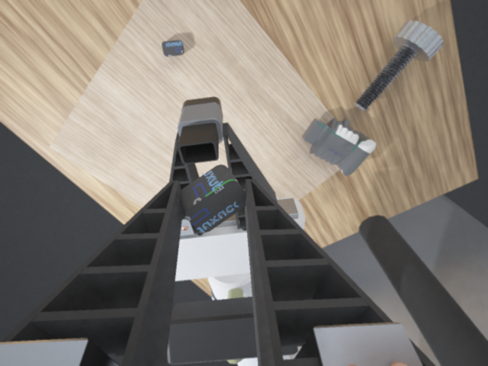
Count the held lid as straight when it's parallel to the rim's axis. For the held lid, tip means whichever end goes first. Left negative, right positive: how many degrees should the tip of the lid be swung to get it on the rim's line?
19°

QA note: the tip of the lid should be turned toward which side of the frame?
Right

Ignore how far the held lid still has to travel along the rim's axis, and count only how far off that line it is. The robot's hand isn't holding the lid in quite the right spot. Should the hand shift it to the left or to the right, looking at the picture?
It should shift it to the left.

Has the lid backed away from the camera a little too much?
No

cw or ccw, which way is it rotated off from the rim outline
ccw

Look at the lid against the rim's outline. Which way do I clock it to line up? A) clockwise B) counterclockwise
A

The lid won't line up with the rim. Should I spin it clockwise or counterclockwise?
Spin it 20° clockwise.

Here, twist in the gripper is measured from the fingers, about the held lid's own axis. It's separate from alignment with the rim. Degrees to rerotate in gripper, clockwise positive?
+28°

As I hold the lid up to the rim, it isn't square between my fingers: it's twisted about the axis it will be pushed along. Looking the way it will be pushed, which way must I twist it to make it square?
Clockwise

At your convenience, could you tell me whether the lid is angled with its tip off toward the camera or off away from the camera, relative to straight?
Away
